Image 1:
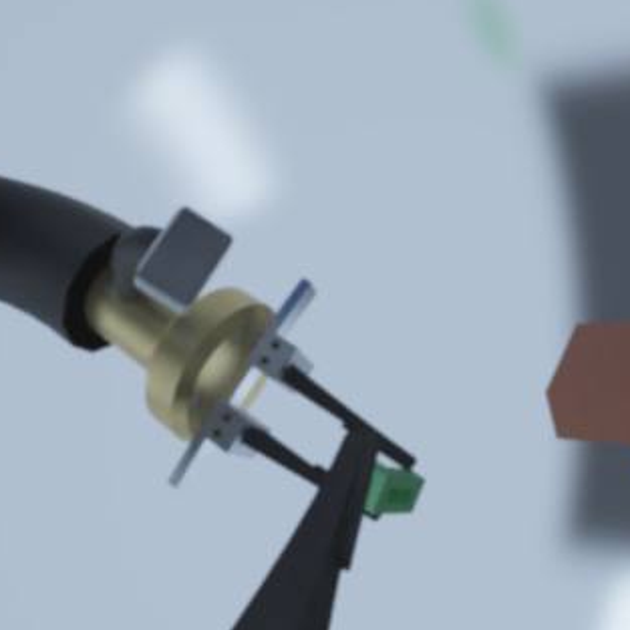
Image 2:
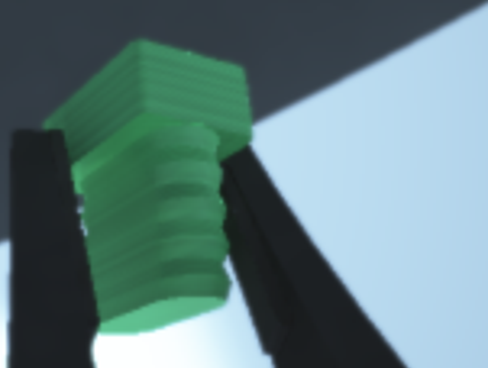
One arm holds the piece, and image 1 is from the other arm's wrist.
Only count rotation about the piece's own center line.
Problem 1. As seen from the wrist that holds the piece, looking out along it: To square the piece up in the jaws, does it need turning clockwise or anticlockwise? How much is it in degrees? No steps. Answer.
anticlockwise, 19°
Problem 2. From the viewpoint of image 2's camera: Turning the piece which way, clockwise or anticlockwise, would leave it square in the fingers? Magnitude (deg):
anticlockwise, 19°
